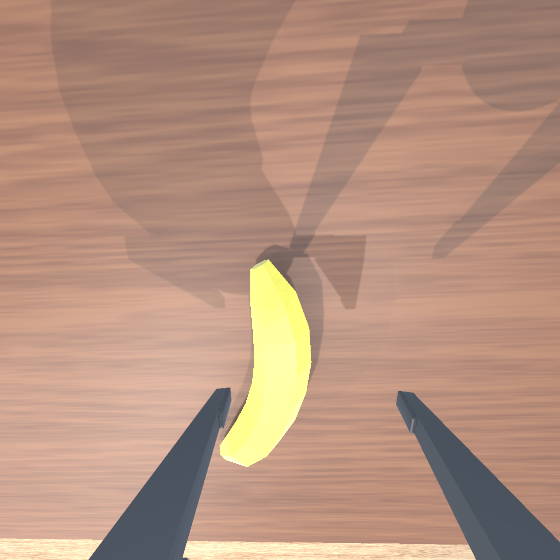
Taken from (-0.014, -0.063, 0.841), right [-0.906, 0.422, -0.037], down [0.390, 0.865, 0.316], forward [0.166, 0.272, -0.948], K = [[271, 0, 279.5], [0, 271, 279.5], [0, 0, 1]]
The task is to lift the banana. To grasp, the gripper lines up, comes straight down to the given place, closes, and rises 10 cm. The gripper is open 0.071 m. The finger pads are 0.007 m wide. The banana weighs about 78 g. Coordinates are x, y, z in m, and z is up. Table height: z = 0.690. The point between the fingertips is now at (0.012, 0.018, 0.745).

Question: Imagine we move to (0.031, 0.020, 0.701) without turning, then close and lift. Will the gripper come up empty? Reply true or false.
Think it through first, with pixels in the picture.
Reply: Open fingertips: (220, 354) and (338, 356)
Their height above the table: 0.011 m
Way in: clear.
The fingers overlap it by 0.018 m from their tips.
Width at the pads: 0.033 m
Once gripped, the pads press on it head-on.
Weight: about 78 g
Center of mass: (269, 384), 0.020 m horizontally from the middle of where it's gripped
The pads can hold that.
Answer: false

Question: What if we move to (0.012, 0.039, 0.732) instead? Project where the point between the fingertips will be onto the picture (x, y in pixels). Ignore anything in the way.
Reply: (327, 408)

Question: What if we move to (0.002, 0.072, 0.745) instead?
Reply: (376, 473)

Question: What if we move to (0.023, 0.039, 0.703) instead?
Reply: (304, 376)

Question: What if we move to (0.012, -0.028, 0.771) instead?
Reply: (258, 340)

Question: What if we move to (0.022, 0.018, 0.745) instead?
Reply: (291, 402)

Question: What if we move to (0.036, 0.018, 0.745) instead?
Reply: (264, 412)

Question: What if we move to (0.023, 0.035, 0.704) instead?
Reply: (302, 373)
